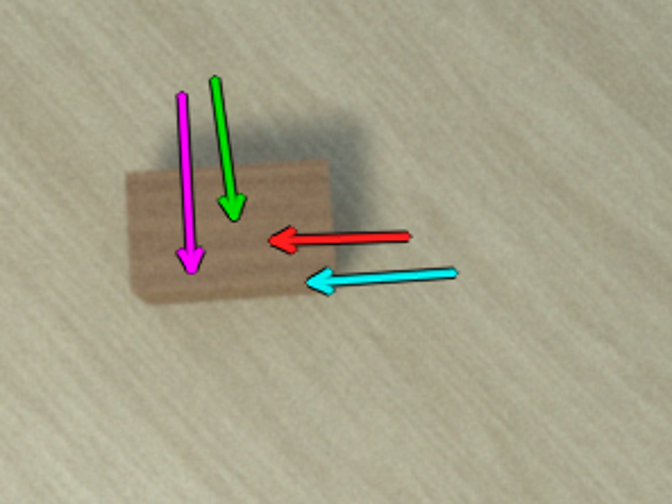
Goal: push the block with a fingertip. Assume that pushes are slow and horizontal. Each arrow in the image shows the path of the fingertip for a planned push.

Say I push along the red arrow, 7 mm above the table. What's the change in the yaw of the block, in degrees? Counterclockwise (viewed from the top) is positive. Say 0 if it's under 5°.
0
